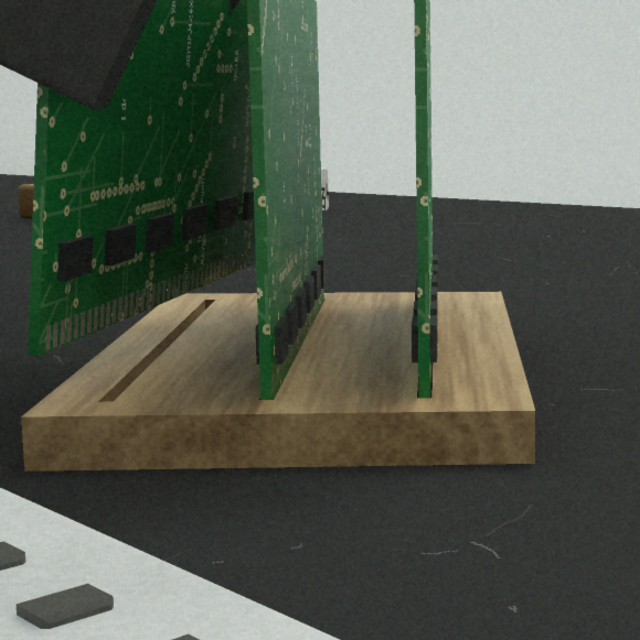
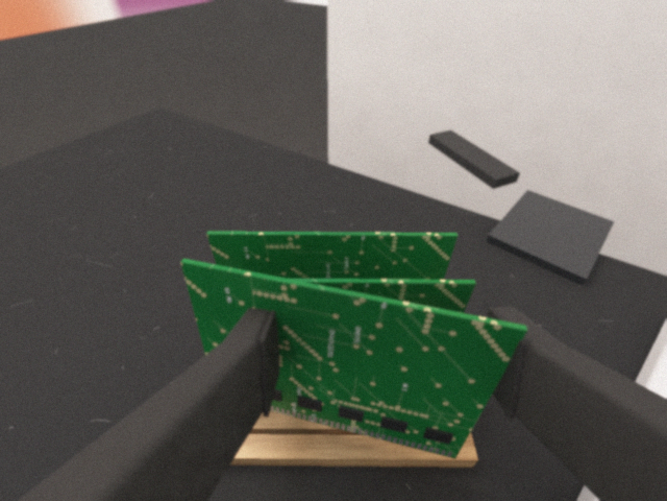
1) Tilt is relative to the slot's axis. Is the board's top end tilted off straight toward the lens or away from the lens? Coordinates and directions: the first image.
Toward the lens, 4 degrees.
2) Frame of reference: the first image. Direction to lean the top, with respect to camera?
Away from the camera.
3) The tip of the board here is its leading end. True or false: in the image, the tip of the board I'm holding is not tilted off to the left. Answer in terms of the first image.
False
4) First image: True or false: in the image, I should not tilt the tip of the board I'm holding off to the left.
True
